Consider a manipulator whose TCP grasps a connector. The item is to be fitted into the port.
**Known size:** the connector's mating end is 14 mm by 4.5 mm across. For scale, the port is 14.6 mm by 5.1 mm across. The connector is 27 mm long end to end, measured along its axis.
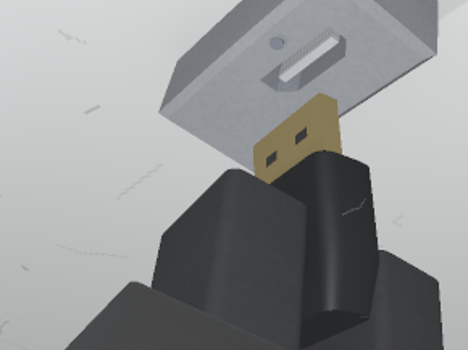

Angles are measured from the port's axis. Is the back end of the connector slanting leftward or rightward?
It slants rightward.
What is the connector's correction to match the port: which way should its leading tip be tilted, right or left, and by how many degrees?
Right, 12 degrees
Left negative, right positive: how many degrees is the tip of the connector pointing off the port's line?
-12°
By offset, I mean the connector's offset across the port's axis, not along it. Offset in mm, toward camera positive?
1 mm
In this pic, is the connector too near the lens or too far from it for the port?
Too near
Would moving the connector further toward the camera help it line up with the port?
No
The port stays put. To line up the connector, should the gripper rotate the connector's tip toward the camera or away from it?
Rotate the tip 8° away from the camera.
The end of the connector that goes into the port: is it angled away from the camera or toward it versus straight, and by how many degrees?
Toward the camera, 8°
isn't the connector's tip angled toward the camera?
yes
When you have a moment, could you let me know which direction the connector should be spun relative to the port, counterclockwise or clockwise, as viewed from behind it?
Clockwise
